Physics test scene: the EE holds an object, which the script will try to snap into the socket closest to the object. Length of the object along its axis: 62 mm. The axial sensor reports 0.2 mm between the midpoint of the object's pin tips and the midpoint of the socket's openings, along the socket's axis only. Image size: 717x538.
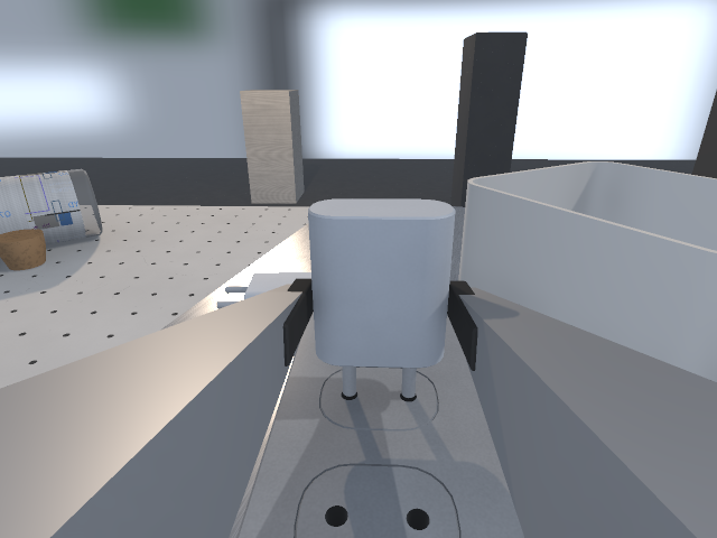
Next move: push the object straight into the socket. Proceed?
Yes. It's lined up and straight, so guide it straight in.

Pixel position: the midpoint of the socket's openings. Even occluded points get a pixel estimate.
[378, 395]

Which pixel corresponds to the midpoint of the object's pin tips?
[378, 393]

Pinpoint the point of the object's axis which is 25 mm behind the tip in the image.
[379, 327]

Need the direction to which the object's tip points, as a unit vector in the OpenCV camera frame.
[0.01, 0.92, 0.39]

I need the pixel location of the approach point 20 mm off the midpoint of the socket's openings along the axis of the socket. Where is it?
[379, 342]

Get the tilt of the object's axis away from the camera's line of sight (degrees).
50

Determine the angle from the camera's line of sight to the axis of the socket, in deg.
50

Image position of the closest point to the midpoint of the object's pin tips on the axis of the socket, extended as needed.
[378, 394]

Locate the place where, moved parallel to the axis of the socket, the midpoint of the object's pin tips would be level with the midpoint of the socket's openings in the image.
[378, 394]
